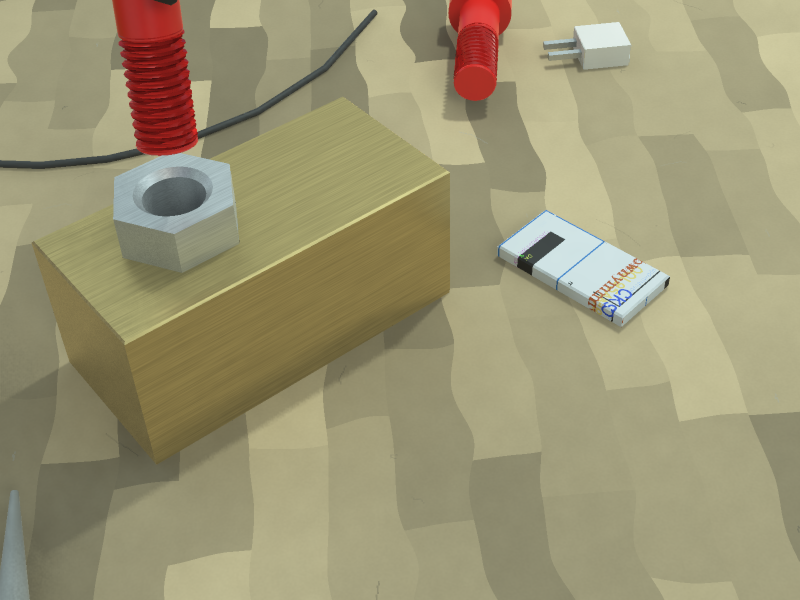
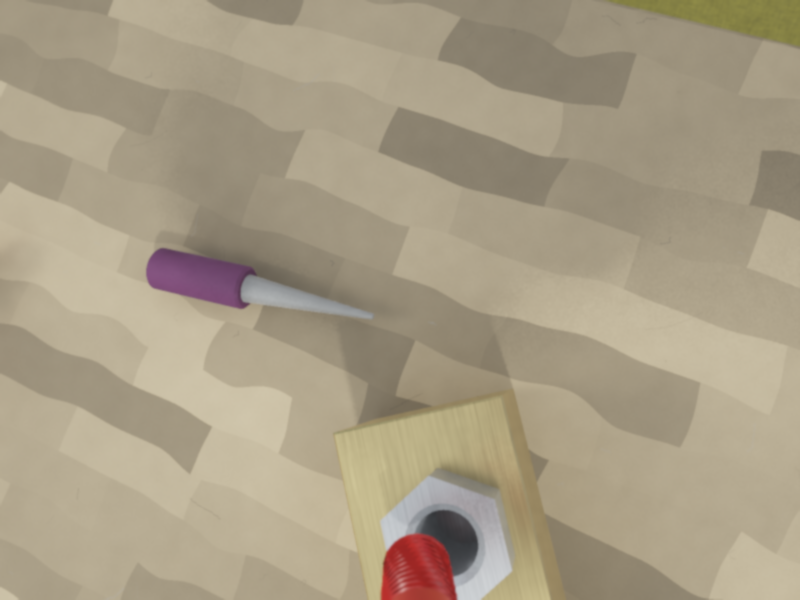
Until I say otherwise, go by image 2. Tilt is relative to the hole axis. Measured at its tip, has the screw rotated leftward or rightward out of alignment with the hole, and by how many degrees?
Leftward, 14°
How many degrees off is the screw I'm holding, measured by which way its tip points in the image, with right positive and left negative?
-14°
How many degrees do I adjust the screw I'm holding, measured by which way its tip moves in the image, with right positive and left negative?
14°
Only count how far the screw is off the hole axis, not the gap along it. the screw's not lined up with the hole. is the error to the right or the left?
to the left
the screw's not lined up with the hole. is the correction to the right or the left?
to the right
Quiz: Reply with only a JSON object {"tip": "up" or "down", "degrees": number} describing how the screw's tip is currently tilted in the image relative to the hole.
{"tip": "up", "degrees": 5}
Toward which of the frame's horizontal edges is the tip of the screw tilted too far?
Toward the top edge
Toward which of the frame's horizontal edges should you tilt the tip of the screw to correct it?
Toward the bottom edge
